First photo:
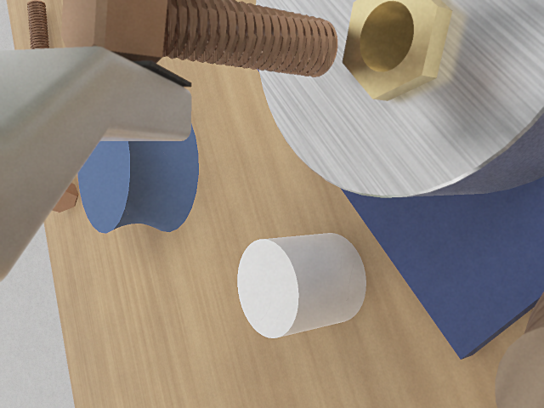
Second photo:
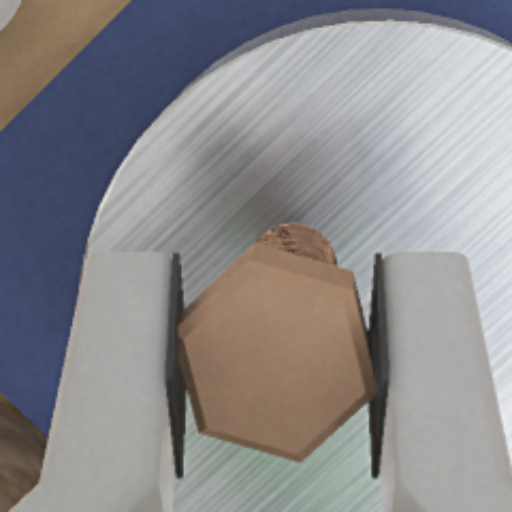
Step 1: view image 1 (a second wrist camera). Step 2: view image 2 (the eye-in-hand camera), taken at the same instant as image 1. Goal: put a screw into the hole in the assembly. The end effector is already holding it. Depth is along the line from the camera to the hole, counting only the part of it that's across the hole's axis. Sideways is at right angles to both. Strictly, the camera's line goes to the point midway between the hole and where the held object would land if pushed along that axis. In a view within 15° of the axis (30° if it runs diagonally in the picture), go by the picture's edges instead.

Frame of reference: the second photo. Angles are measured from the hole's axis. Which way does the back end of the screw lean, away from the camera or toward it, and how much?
Toward the camera, 2 degrees.

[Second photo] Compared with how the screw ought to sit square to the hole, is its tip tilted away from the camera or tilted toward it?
Away from the camera

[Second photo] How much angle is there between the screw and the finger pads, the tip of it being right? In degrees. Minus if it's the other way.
3

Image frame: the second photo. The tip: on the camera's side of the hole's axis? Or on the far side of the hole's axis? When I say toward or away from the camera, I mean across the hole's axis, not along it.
Camera's side
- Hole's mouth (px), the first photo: (385, 36)
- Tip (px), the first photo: (319, 48)
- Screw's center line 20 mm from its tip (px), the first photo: (239, 35)
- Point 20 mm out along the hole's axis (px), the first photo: (307, 18)
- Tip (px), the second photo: (293, 264)
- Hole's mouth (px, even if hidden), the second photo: (292, 365)
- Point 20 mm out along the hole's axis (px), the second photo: (287, 415)
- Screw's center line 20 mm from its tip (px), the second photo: (287, 298)
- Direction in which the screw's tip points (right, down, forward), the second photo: [0.05, -0.16, 0.99]
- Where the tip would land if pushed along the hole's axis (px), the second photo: (294, 260)
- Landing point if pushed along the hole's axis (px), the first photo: (329, 50)

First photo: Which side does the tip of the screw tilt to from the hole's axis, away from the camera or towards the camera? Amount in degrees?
2° towards

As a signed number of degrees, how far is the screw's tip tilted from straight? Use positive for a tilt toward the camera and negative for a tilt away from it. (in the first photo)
+2°
